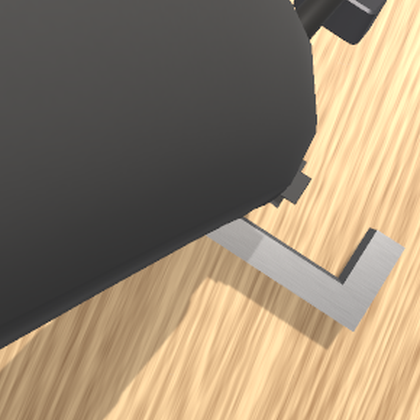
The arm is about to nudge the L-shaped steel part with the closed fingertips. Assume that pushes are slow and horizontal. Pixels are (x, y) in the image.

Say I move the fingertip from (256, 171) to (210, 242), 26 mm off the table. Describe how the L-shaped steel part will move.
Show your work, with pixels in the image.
In the image, it goes mostly down.
The center of mass is at (307, 263).
The push's line passes left of the center of mass.
Pushing down, left of the center of mass, turns it counterclockwise.
Answer: It slides, and turns counterclockwise by about 20° (seen from above).
